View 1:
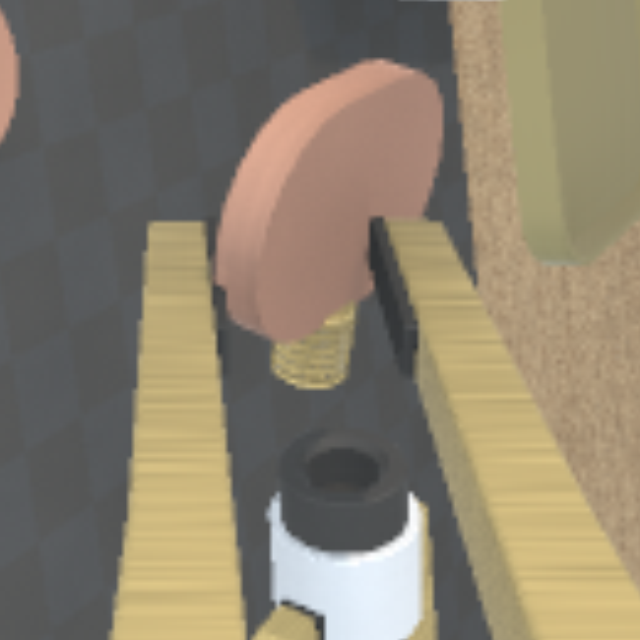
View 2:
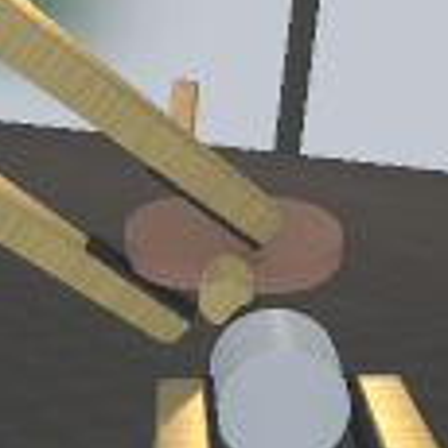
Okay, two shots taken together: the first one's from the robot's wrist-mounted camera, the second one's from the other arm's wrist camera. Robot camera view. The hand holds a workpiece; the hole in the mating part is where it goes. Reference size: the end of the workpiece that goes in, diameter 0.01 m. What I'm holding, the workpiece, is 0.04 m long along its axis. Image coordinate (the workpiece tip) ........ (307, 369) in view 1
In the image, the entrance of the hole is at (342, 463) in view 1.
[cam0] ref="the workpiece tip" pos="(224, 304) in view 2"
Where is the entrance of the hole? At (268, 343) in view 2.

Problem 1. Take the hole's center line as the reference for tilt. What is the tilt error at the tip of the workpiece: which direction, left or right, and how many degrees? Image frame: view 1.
Left, 10°
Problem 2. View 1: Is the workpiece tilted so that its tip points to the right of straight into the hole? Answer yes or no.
no
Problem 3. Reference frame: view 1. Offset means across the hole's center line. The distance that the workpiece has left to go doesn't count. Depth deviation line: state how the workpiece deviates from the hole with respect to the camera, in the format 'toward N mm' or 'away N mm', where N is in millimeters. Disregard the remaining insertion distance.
toward 5.0 mm
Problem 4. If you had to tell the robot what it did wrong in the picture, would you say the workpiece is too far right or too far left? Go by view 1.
I'd say it's too far left.
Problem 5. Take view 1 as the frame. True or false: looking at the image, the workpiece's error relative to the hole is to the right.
False
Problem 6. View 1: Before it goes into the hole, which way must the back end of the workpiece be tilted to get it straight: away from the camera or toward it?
The back end must be tilted 2° toward the camera.
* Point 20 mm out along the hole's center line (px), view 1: (337, 336)
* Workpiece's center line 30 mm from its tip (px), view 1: (342, 156)
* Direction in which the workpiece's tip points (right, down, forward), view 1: [-0.09, 0.92, 0.38]
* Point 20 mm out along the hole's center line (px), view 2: (258, 297)
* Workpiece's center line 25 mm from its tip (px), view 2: (232, 240)
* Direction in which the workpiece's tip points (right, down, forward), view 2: [-0.13, 0.52, -0.84]
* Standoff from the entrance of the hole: 18.4 mm
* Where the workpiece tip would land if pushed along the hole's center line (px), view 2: (231, 347)
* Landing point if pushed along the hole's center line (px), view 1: (313, 486)
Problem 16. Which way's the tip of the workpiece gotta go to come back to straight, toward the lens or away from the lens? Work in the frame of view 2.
Toward
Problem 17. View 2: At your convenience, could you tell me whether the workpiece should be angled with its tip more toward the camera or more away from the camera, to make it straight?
Toward
